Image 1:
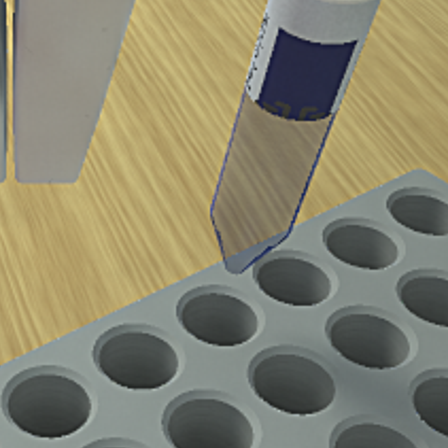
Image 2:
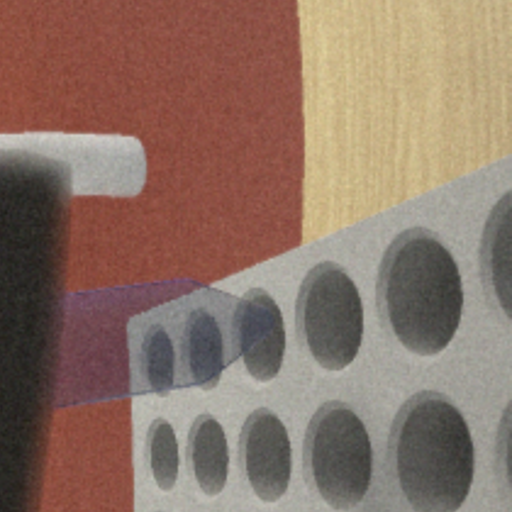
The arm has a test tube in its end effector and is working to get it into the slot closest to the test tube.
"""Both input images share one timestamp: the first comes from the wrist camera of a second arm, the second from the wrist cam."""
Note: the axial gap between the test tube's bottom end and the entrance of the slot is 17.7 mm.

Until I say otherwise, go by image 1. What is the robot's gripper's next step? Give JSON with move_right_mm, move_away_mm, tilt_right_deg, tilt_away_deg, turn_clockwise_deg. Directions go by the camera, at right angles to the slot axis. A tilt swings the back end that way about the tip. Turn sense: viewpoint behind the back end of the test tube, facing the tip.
{"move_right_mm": -1.0, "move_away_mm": -0.1, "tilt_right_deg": -4, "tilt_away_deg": 6, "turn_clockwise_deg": 0}
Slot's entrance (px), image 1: [220, 314]
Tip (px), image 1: [234, 267]
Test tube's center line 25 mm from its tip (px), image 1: [257, 199]
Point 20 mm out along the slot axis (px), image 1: [232, 260]
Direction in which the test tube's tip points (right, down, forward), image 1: [-0.05, 0.60, 0.80]
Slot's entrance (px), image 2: [327, 320]
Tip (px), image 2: [267, 320]
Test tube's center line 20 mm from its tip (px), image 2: [186, 332]
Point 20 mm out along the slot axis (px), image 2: [256, 318]
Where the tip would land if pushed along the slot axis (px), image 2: [329, 322]
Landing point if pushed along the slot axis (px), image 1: [224, 314]
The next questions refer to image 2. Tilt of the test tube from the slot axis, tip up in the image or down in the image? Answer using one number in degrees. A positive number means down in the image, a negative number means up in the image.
-7
